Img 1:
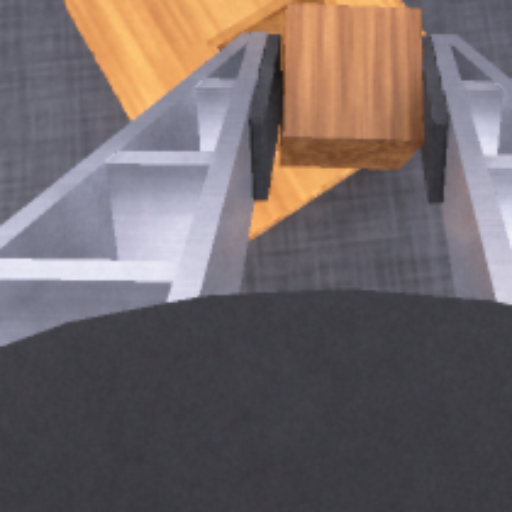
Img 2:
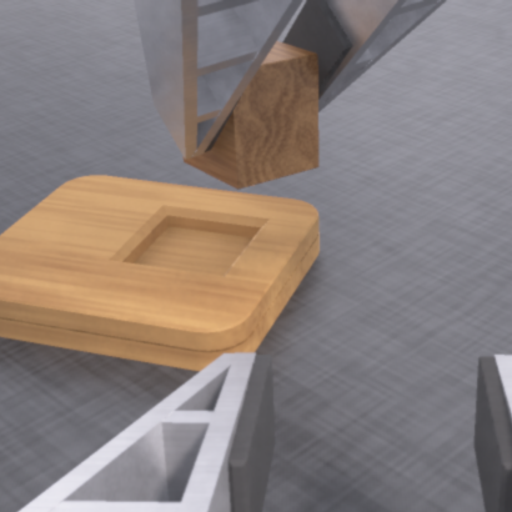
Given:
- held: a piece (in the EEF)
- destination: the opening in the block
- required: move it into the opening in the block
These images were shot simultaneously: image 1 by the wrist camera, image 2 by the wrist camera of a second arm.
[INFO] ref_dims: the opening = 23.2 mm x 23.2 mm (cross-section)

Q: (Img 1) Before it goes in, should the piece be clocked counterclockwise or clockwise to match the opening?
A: counterclockwise
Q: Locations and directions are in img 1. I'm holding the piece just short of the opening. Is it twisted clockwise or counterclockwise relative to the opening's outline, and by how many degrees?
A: Clockwise, 34 degrees.
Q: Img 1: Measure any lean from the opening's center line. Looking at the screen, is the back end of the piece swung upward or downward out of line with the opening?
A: upward
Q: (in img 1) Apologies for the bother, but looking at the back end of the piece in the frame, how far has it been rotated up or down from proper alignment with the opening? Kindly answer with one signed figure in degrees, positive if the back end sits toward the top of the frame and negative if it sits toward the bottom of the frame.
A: +3°
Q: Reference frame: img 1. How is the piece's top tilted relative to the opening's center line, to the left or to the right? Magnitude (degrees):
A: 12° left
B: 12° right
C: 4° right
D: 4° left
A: C
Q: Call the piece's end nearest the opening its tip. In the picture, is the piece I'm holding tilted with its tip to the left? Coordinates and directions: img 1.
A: Yes
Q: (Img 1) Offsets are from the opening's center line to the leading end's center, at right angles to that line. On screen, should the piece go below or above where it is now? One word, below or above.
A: above
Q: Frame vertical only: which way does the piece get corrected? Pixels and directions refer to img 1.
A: Toward the top
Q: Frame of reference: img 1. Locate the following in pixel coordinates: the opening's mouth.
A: [296, 61]
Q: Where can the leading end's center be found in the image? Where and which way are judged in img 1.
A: [339, 109]
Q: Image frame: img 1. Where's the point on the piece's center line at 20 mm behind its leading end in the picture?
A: [352, 75]
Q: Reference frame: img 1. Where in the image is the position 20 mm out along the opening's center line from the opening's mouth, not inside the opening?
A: [293, 32]
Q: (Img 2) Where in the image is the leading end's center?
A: [250, 165]
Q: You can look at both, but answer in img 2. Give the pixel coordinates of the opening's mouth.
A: [191, 238]
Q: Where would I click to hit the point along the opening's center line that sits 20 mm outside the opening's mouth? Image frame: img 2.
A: [182, 153]
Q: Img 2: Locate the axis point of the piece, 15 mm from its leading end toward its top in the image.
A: [247, 91]
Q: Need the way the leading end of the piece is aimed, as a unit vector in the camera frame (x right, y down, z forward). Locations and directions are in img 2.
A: [-0.01, 0.87, 0.49]
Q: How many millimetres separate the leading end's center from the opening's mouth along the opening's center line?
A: 19.4 mm
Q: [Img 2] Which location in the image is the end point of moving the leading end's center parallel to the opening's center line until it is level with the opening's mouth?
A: [257, 249]
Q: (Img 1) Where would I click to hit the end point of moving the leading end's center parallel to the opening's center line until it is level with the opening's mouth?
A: [337, 129]
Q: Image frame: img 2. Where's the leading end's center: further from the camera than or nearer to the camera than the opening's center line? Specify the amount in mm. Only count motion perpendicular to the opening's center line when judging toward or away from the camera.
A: Nearer, 7.0 mm
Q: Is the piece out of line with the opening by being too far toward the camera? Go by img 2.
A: Yes
